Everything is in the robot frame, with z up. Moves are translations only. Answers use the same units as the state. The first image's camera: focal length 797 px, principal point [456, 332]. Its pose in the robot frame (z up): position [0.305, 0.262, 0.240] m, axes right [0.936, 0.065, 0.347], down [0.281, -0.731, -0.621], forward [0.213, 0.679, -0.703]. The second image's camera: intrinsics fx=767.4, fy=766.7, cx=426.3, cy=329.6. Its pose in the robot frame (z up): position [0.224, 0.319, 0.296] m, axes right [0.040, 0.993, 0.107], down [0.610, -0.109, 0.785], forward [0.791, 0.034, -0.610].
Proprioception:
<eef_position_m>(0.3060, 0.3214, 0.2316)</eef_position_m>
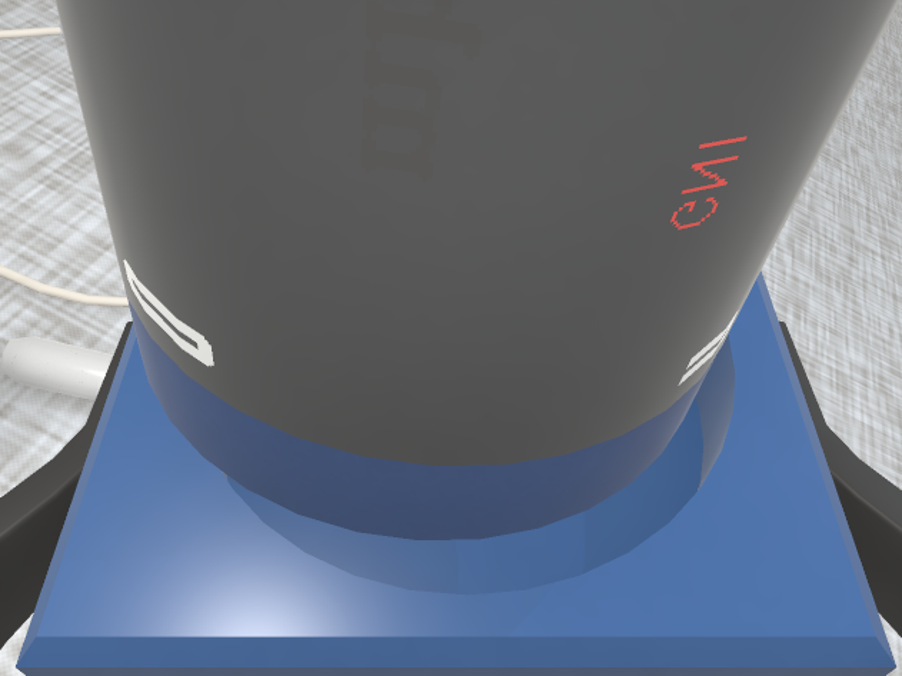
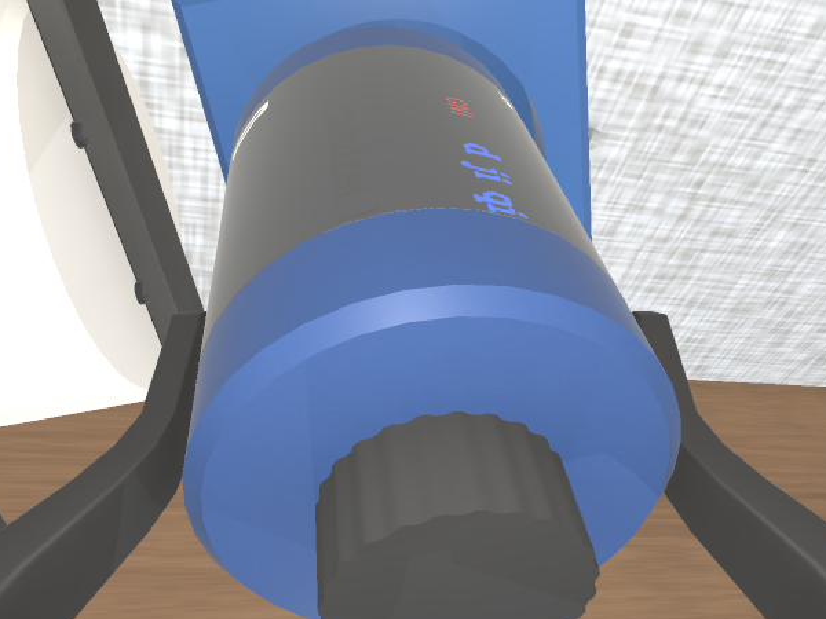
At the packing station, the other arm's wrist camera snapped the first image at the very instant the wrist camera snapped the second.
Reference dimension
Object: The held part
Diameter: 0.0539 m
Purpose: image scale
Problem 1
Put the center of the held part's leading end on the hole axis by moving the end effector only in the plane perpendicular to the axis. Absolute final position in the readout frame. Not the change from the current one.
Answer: (0.3096, 0.3245, 0.2331)
